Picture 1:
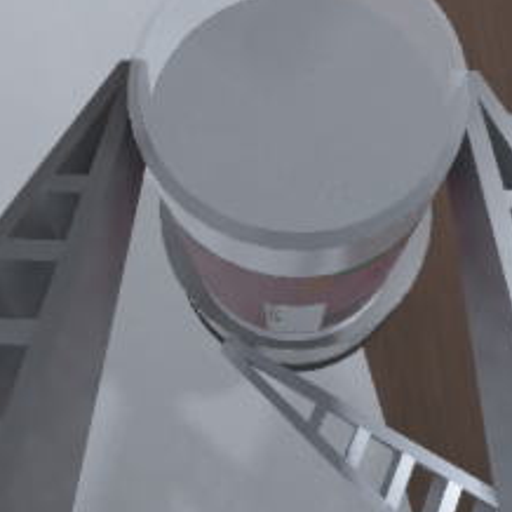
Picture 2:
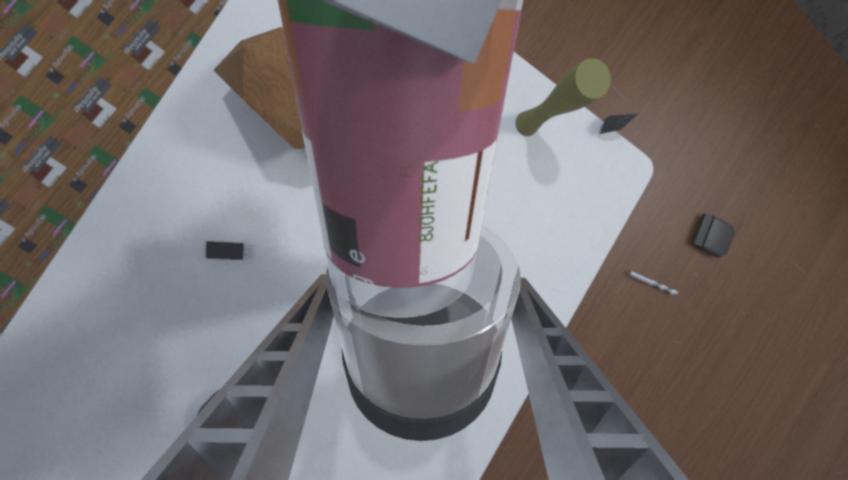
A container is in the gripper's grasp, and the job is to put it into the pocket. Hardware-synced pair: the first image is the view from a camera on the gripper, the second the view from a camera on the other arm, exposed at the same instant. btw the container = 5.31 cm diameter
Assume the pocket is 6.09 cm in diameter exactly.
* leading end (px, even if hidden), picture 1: [293, 232]
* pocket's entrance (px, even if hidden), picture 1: [295, 199]
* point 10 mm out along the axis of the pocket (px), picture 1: [296, 190]
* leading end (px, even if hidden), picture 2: [402, 265]
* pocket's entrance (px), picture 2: [423, 261]
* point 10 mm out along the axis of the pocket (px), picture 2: [424, 241]
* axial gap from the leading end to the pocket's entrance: 1.0 mm
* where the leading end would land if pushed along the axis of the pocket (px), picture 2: [402, 267]
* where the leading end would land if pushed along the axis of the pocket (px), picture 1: [293, 233]

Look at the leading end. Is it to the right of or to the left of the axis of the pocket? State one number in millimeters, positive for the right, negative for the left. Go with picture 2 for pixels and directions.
-8.3

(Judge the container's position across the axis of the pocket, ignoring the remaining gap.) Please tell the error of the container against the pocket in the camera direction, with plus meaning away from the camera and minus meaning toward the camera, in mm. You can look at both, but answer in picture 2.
-3.2 mm

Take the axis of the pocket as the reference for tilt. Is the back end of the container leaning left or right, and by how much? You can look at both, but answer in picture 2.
Right, 2°

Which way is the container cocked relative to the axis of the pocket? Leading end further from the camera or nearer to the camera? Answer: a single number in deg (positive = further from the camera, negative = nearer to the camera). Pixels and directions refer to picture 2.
-1
